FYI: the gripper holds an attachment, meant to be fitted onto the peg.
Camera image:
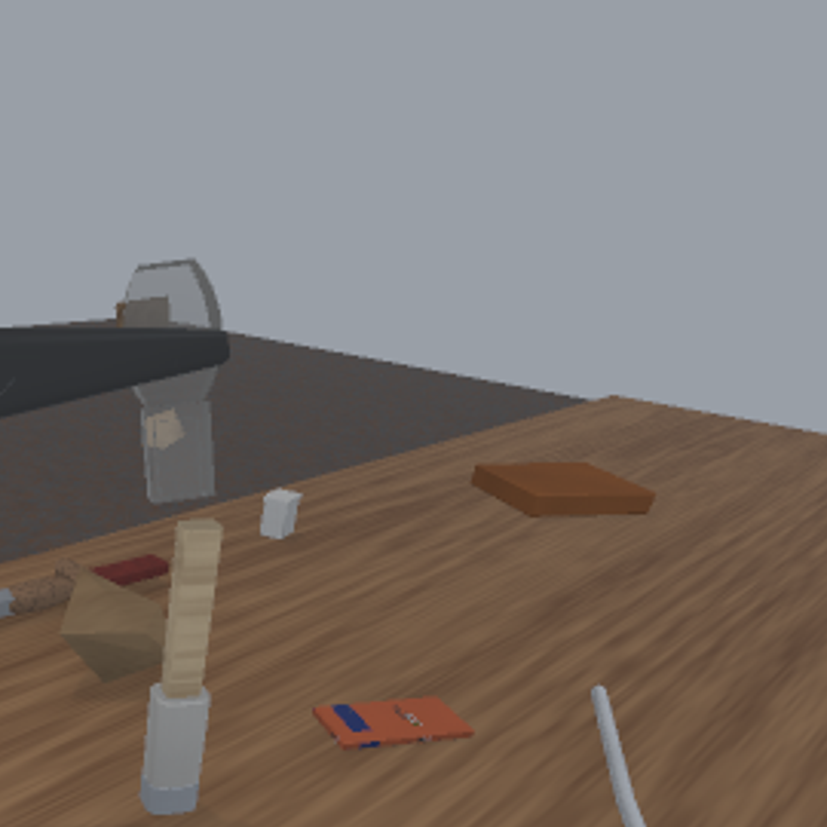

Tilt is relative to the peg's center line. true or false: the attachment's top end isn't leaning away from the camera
false

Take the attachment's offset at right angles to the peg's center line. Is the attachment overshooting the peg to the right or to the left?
left

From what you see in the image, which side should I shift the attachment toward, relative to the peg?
The right

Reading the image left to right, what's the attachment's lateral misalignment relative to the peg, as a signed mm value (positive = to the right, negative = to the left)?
-4.6 mm

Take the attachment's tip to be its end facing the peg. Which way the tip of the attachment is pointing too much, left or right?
It points too much to the right.

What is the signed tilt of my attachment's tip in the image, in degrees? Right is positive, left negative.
10°

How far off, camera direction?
5.1 mm too far from the camera.

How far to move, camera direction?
5.1 mm toward the camera.
